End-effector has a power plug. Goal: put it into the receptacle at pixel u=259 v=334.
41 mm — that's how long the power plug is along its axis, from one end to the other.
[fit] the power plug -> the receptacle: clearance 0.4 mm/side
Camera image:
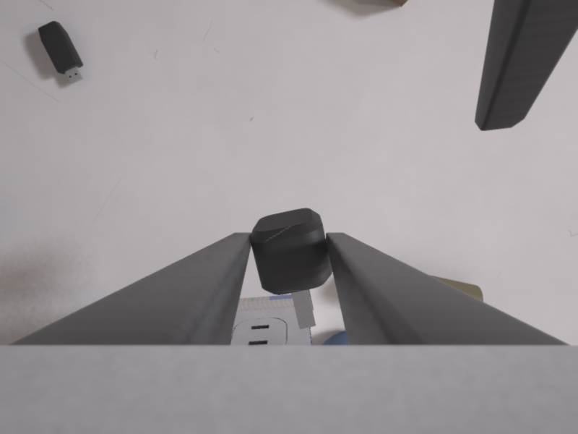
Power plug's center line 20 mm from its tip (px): (296, 272)
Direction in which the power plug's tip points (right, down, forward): [0.21, 0.95, 0.24]
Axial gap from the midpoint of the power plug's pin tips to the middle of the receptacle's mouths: 10.5 mm
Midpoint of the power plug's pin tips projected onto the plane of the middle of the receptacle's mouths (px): (308, 342)
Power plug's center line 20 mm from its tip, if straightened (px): (303, 271)
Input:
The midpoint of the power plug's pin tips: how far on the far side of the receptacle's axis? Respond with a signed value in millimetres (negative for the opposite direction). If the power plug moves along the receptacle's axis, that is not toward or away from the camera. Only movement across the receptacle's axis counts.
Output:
-10.5
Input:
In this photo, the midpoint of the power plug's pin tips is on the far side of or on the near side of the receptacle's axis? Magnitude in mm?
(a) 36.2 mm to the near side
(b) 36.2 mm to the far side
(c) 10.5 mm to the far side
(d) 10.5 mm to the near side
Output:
d
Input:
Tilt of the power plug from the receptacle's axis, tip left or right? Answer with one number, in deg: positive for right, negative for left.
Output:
+7
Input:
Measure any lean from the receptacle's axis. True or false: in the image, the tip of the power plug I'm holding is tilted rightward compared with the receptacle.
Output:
True
